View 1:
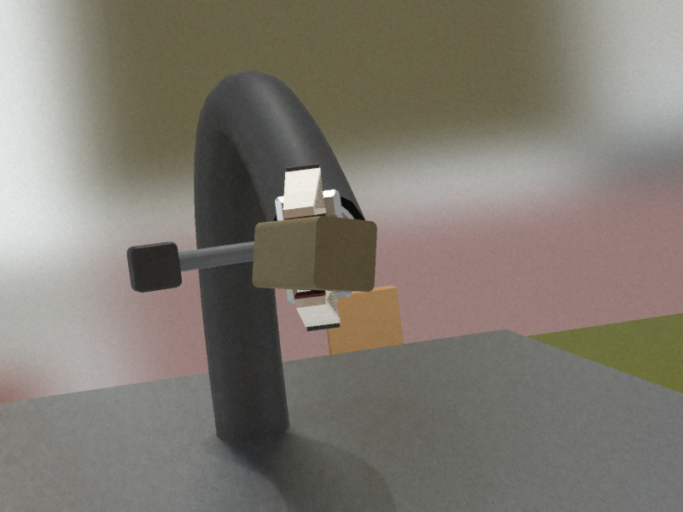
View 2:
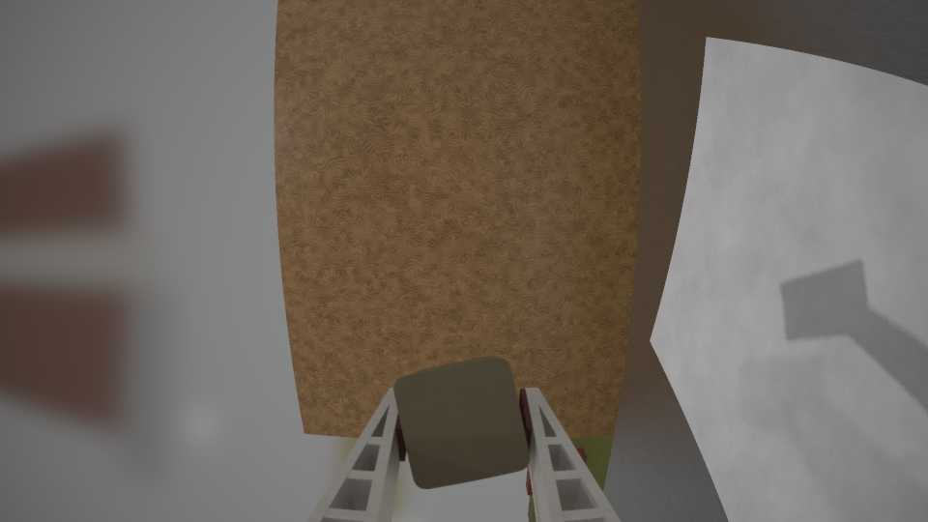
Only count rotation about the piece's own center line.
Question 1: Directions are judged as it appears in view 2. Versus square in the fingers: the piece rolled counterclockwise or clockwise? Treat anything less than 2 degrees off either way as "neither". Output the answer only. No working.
counterclockwise

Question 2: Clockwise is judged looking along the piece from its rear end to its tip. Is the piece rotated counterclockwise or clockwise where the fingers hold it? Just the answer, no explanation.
counterclockwise

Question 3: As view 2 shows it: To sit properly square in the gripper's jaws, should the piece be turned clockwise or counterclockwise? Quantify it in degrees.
12 degrees clockwise

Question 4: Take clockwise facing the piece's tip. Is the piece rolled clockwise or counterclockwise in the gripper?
clockwise
